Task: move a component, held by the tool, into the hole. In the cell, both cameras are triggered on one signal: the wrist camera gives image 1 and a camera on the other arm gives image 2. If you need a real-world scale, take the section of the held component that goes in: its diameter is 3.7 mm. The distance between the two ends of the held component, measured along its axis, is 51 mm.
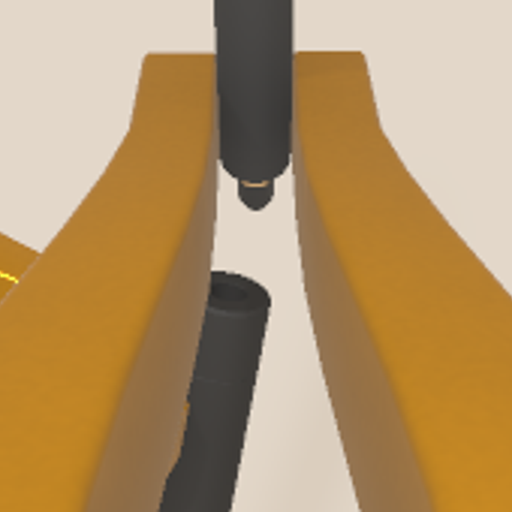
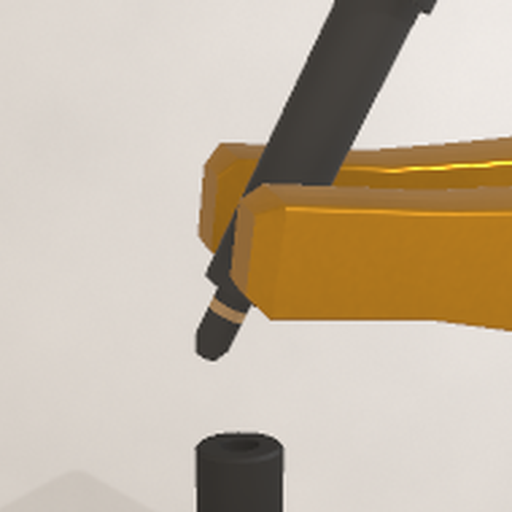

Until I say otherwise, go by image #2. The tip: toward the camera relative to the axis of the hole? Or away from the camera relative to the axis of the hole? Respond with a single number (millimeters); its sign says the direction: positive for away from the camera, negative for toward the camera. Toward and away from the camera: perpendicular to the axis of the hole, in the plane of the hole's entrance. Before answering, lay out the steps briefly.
Image #2: tip at (205, 355), hole at (239, 444)
Image #1: tip at (255, 202), hole at (228, 291)
Let g be the gap along the axis, d the offset away from image #2's camera, and s the offset to the right in image #2
s ≈ -3.3 mm
In image #2 it looks 8.9 mm out along the axis: 0.95 g + 0.32 d = 8.9
In image #1 it looks 1.2 mm across the axis (right is positive): 0.98 d - 0.2 s = 1.2
Solving: g = 9.2 mm, d = 0.6 mm
Answer: 0.6
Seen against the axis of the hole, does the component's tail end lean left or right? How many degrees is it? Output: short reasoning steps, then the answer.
Tip at (205, 355)
30 mm back along its center line: (353, 54)
If it were straight, that would be at (194, 12)
The difference has a component of 158.2 px right
At about 11.35 px/mm, that's 158.2 / 11.35 = 13.9 mm
Its tail end leans asin(13.9 / 30) = 28° that way, so its tip points left
Answer: Right, 28 degrees
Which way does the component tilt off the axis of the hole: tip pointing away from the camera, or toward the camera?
Away
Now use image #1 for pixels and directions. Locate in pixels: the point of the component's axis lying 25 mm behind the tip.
(254, 22)
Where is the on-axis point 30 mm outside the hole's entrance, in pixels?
(276, 16)
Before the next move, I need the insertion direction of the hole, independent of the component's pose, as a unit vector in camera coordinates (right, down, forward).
[-0.17, 0.91, 0.39]
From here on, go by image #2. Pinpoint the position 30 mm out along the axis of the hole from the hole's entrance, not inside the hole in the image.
(234, 127)
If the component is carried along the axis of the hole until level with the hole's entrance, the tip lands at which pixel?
(207, 443)
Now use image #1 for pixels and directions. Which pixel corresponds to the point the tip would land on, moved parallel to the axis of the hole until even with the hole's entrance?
(241, 279)
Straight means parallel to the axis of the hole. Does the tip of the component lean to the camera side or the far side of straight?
It leans to the far side, by 27°.
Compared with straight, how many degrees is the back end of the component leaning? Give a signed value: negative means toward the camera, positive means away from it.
-27°
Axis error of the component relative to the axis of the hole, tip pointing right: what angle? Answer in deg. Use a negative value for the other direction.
7
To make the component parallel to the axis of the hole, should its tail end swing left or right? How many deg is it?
Right, 7 degrees
